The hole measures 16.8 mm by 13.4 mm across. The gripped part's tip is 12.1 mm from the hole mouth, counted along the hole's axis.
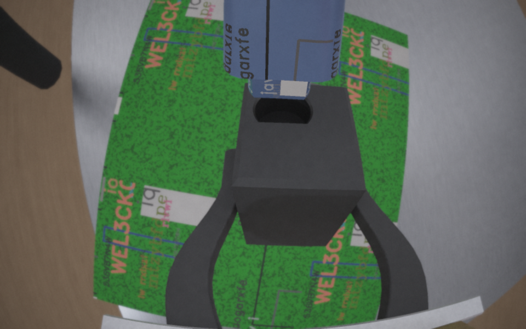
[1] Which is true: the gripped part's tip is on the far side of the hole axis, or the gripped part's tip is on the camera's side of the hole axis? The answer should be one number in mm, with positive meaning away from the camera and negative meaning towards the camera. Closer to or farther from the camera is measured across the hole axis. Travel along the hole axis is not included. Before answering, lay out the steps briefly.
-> Tip at [279, 87], hole at [283, 108]
Gap along the axis ≈ 12.1 mm
Pushed straight in, it lands at [277, 118]
Its miss has a component of 10.3 px towards the camera
Scale that way ≈ 2.51 px/mm
Offset = 10.3 / 2.51 = 4.1 mm
So: -4.1

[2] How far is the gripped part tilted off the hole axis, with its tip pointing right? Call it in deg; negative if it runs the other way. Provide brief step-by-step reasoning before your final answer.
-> Tip at [279, 87]
20 mm back along its center line: [283, 16]
If it were straight, that would be at [281, 17]
The difference has a component of 1.5 px right
At about 4.84 px/mm, that's 1.5 / 4.84 = 0.3 mm
Its tail end leans asin(0.3 / 20) = 1° that way, so its tip points left
So: -1

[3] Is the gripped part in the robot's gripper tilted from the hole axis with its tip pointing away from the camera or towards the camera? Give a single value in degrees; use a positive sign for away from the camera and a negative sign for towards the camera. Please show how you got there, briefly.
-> If it were straight, the gripped part would be seen about 48° from end-on
It's seen about 50° from end-on
Its tail end leans 50 - 48 = 2° away from the camera, so its tip points towards the camera
So: -2

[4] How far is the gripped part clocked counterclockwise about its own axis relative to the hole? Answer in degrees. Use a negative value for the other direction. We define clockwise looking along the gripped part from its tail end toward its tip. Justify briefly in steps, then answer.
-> Across its tip, its midline runs from [250, 86] to [307, 89]
Matched to the hole, that would run from [250, 86] to [307, 89]
So it's rolled about 0°
So: 0
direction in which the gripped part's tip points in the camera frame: [-0.01, 0.56, 0.83]
